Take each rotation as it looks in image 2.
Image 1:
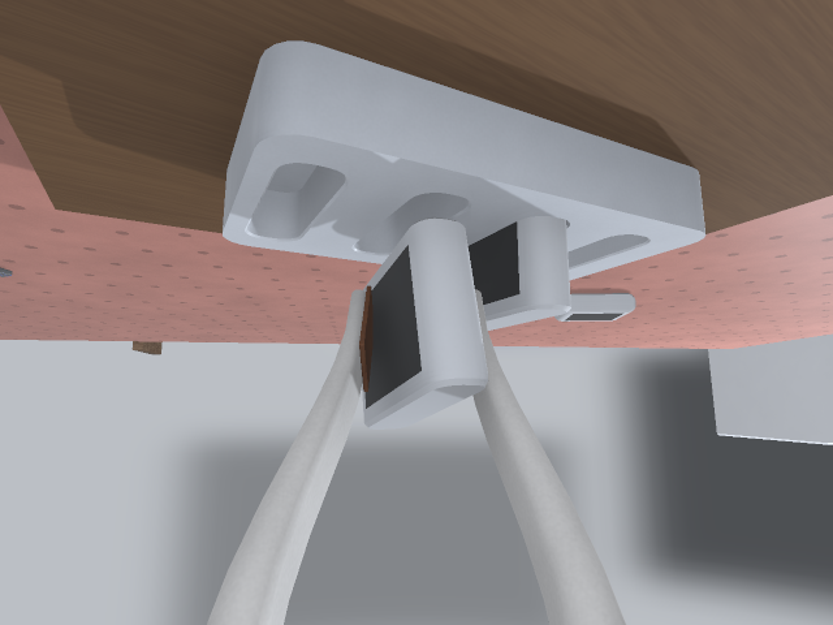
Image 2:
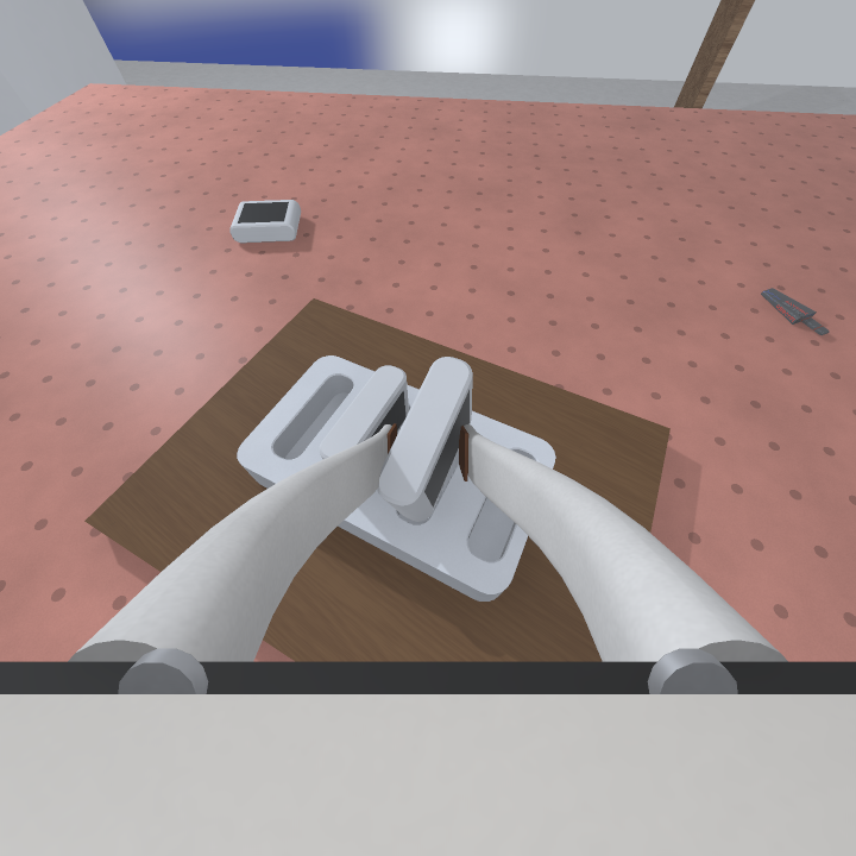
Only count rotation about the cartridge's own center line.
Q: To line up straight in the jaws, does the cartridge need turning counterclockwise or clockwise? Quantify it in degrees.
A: Counterclockwise, 24°

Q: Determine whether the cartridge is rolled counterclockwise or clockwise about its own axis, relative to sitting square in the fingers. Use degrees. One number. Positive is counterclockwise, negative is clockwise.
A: -24
